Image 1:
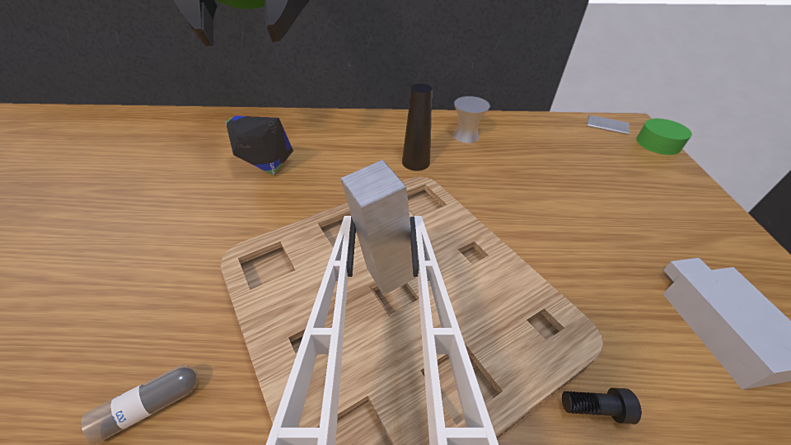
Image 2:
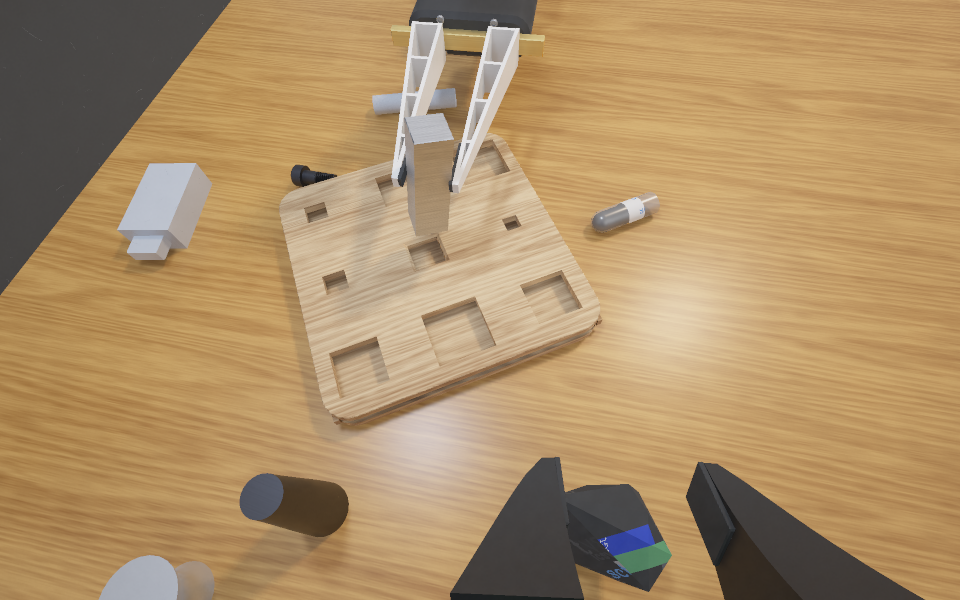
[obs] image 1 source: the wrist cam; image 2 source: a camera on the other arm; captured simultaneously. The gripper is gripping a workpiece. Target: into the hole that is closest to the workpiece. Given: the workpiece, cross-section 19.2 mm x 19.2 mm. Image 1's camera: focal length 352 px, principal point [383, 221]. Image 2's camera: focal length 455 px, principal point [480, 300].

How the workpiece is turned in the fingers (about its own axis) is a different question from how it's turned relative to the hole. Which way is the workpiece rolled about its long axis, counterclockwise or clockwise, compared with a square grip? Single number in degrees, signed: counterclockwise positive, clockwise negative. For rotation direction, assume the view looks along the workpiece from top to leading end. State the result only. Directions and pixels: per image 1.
28

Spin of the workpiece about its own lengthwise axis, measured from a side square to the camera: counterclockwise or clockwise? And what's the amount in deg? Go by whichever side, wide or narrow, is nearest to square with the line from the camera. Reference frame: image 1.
Counterclockwise, 19 degrees

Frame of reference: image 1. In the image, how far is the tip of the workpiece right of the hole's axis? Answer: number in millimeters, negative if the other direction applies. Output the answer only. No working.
-3.0

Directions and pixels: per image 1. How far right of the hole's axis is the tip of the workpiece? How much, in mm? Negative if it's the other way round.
-3.0

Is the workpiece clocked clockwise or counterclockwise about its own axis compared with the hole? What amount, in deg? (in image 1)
Clockwise, 3 degrees

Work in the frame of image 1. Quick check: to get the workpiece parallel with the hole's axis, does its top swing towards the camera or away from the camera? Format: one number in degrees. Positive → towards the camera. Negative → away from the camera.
-5

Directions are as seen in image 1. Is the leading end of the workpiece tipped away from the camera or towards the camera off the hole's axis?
Away

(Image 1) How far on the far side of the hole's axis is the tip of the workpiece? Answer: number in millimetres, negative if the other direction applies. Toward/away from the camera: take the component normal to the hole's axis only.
-5.3

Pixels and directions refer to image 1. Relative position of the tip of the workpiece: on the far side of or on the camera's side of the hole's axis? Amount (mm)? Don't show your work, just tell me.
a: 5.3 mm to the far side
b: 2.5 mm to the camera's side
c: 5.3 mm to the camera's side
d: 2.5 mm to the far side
c

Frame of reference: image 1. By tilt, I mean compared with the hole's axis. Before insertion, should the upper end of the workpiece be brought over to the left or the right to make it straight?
right

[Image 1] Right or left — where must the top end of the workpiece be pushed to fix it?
It must be pushed to the right.
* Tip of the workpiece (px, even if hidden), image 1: [391, 273]
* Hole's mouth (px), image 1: [395, 291]
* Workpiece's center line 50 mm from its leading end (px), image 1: [378, 210]
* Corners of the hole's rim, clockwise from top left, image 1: [372, 286], [401, 272], [419, 297], [390, 312]
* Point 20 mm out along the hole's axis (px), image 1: [396, 271]
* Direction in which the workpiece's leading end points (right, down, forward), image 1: [0.12, 0.65, 0.75]
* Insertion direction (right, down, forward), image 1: [0.00, 0.71, 0.71]
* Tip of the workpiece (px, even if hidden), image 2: [427, 221]
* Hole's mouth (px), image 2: [426, 251]
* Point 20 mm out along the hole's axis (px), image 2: [421, 232]
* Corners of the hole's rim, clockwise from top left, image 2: [406, 244], [436, 234], [446, 258], [415, 269]
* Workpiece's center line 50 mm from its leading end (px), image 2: [428, 155]
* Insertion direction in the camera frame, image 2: [0.03, 0.47, 0.88]
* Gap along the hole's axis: 24.6 mm
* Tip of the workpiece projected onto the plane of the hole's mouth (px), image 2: [432, 245]
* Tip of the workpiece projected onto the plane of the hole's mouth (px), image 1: [390, 299]

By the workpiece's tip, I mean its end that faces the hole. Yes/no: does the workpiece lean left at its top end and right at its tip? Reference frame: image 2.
no

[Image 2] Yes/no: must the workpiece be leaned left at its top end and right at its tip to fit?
yes
